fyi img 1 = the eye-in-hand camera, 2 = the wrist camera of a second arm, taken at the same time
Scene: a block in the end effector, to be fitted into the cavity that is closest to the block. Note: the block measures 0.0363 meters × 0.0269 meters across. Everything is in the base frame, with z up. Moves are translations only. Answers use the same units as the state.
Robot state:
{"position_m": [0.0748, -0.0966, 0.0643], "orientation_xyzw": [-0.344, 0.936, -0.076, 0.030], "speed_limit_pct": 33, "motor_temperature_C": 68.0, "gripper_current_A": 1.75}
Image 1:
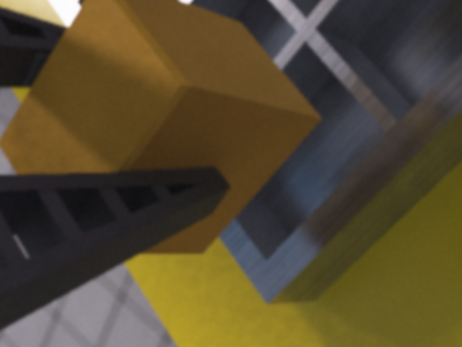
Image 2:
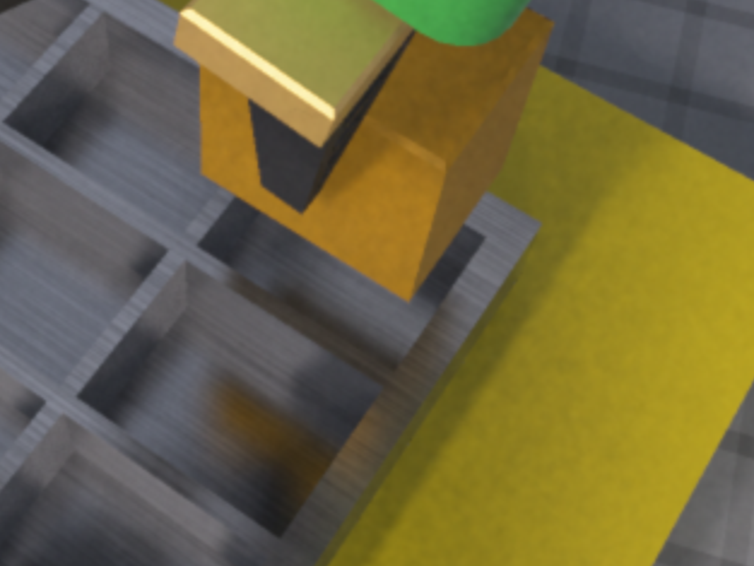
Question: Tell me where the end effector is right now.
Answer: [0.0748, -0.0966, 0.0643]
